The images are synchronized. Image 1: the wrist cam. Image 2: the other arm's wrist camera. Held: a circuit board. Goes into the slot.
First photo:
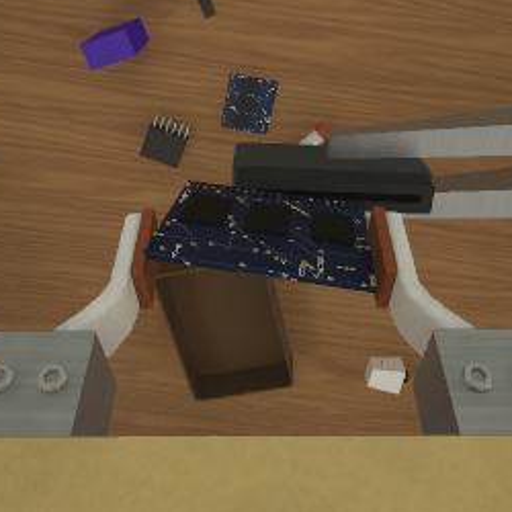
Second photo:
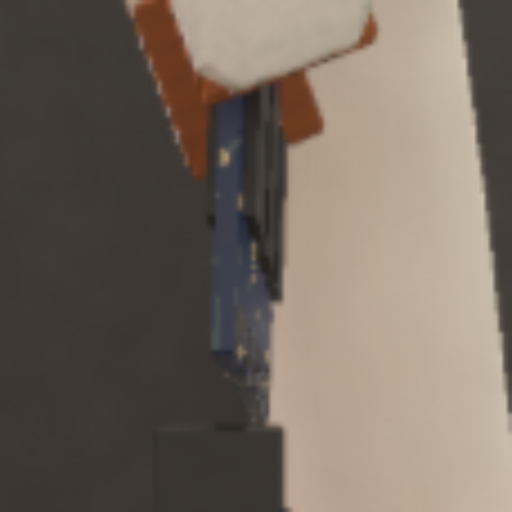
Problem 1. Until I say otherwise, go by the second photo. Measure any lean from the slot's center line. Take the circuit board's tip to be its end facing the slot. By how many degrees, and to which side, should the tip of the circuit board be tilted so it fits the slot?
2° to the right
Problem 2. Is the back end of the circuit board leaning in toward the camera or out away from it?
away
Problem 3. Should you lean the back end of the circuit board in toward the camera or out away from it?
toward
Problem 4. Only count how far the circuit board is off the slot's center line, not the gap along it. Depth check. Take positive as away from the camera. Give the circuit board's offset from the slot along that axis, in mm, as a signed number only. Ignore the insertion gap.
+15.5
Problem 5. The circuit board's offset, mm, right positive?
1.3 mm
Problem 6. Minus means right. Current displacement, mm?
-1.3 mm
